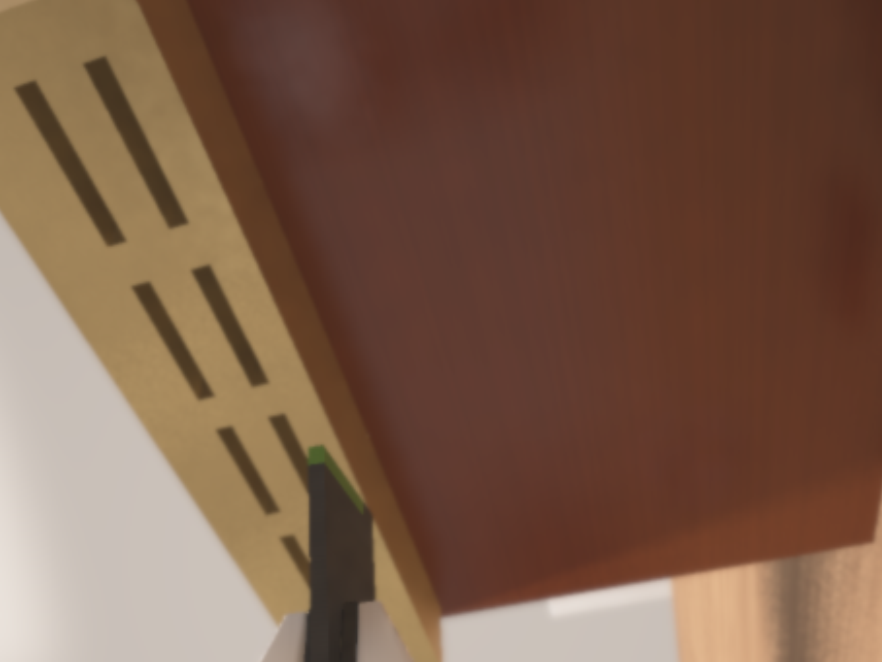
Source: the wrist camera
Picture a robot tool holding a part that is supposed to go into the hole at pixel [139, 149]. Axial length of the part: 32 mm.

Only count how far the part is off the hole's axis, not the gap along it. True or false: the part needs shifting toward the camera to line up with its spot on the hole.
True
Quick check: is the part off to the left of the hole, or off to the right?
It's off to the right.
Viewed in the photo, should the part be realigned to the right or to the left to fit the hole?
Left
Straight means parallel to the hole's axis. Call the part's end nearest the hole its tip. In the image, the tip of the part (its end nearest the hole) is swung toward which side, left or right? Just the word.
left
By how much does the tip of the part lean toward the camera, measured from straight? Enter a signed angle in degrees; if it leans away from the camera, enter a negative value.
20°
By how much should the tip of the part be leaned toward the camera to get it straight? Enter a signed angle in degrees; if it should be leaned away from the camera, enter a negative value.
-20°
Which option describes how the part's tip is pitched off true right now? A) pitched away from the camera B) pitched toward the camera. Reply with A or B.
B
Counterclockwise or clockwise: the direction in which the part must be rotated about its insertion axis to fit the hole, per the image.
counterclockwise
